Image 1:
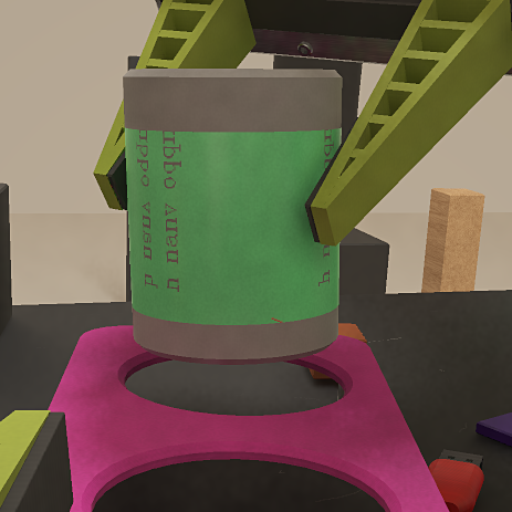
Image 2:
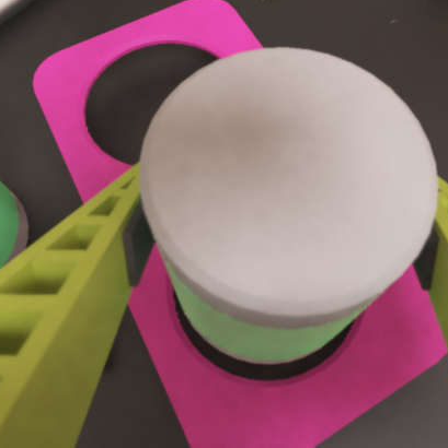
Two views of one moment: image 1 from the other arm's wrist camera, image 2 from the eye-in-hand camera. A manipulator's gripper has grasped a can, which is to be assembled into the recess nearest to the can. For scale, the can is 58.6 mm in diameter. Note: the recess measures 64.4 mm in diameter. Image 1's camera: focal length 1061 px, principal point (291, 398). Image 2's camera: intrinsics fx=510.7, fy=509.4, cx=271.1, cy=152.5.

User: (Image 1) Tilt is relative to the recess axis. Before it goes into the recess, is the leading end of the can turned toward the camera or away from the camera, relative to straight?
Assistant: toward

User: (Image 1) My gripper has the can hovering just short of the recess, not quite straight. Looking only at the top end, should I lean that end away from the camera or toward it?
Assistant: Toward the camera.

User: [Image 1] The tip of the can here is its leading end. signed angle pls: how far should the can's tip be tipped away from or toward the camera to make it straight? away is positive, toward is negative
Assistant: +2°

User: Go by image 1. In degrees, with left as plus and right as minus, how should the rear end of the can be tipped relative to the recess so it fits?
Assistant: -3°
